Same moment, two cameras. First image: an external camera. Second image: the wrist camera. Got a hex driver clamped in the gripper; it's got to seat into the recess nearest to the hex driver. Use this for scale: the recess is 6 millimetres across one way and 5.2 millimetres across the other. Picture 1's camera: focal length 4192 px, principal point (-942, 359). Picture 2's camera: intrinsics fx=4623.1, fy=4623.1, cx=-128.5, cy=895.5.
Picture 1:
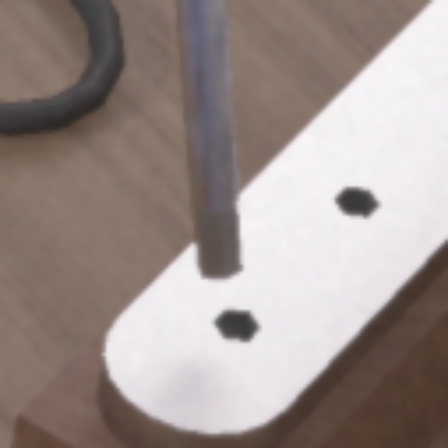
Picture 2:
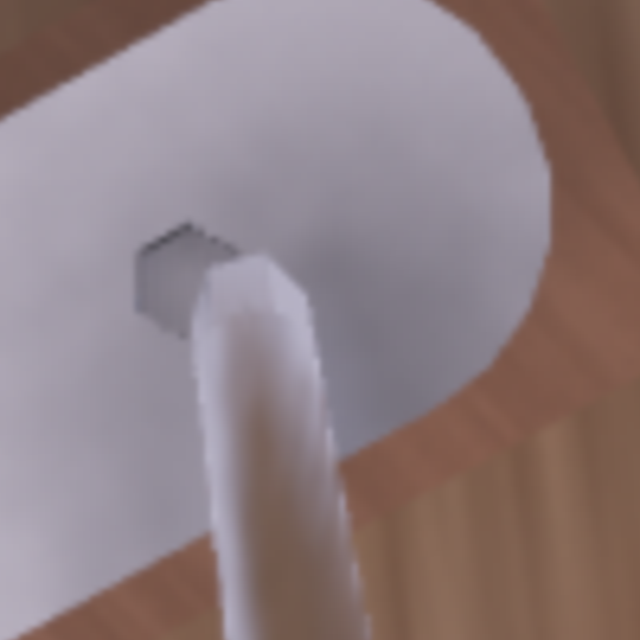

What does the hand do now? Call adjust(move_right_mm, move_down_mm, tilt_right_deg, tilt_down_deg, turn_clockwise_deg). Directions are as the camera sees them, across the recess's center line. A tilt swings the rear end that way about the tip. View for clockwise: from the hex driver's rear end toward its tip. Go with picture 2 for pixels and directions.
adjust(-3.2, -1.4, -4, -18, -14)
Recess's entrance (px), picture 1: (237, 325)
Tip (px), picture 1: (219, 270)
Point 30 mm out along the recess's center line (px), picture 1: (277, 154)
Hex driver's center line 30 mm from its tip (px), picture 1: (204, 55)
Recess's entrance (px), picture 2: (187, 281)
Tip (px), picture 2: (248, 305)
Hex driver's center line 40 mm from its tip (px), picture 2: (291, 595)
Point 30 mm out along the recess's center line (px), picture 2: (167, 263)
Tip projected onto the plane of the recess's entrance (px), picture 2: (251, 309)
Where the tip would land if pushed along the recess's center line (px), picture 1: (207, 324)
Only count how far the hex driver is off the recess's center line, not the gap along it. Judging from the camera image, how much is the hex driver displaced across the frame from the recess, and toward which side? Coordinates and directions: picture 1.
3 mm toward the left
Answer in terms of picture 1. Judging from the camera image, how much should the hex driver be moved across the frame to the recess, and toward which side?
3 mm toward the right
